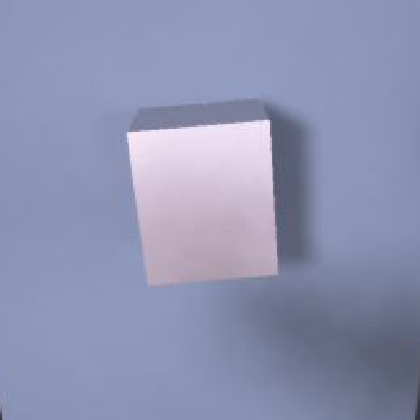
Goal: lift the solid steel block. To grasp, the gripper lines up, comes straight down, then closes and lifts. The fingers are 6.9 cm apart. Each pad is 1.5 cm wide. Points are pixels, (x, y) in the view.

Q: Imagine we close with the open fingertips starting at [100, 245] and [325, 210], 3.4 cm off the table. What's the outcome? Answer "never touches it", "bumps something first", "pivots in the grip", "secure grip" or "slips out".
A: secure grip
